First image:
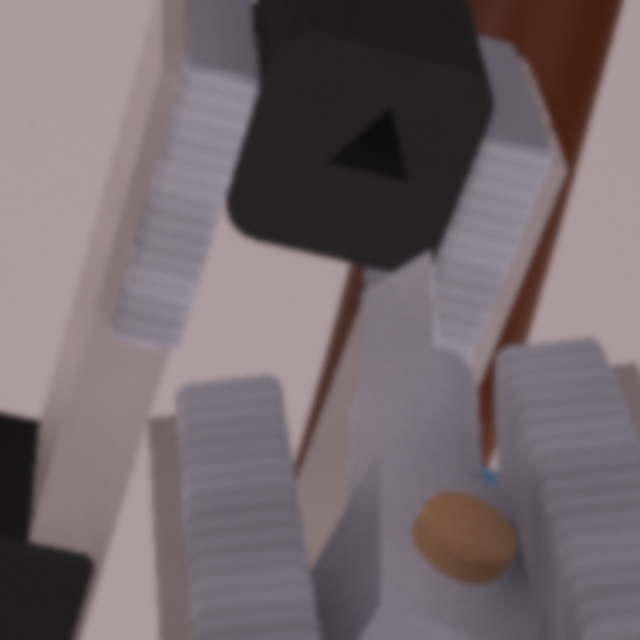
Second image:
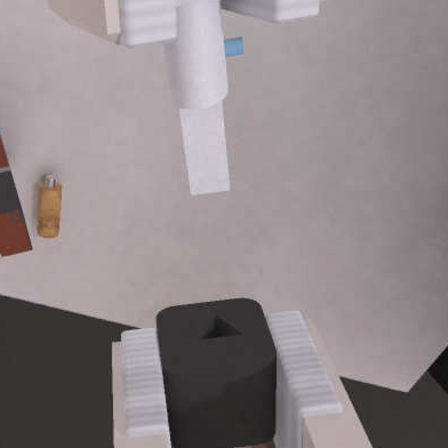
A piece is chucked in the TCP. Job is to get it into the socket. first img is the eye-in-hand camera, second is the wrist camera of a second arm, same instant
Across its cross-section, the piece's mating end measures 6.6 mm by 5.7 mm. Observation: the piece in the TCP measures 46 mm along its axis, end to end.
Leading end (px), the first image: (410, 285)
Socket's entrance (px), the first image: (375, 150)
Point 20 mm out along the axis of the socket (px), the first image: (392, 263)
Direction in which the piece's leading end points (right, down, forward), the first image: [0.09, -0.62, 0.78]
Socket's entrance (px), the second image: (219, 329)
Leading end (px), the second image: (210, 187)
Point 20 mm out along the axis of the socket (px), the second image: (214, 236)
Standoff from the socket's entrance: 27.9 mm
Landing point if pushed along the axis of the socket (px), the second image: (217, 321)
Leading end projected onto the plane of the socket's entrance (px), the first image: (384, 124)

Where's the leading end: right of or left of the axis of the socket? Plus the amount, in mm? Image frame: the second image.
Left, 0.4 mm

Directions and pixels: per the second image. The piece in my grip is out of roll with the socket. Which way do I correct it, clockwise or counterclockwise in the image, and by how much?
Counterclockwise, by 5.2°.

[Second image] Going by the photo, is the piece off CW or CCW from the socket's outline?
It's off 5.2° CW.

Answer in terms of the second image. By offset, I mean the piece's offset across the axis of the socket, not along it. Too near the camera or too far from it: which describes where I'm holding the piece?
Too far from it.

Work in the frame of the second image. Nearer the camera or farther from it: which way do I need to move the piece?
Nearer the camera.

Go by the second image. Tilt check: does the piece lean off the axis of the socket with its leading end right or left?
Right

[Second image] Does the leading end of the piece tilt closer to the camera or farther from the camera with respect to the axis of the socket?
Farther

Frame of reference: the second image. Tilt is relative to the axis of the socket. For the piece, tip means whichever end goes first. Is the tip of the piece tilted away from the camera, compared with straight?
Yes
